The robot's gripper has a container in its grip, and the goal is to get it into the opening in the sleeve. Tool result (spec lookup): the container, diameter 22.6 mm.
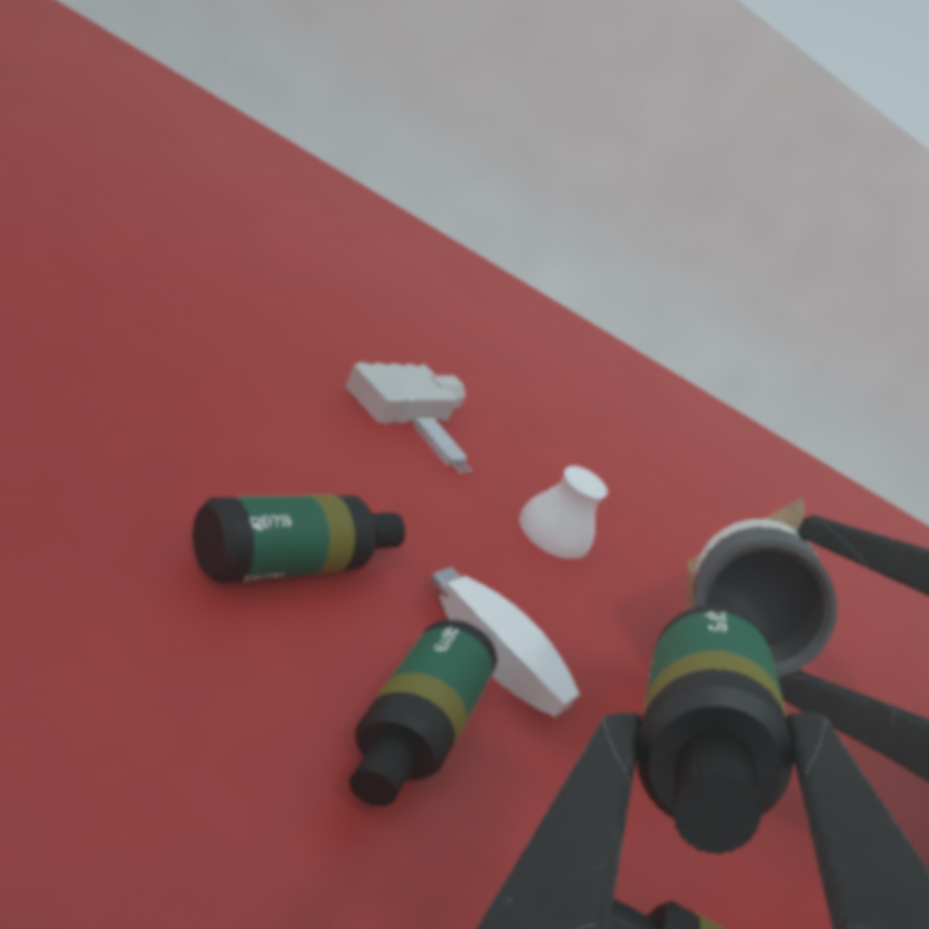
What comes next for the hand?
Shift the container 12.1 mm right and 1.5 mm toward the camera. Then push it straight in.
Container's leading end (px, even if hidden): (711, 657)
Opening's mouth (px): (765, 610)
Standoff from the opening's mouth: 19.8 mm
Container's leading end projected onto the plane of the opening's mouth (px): (710, 624)
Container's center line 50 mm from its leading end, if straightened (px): (716, 796)
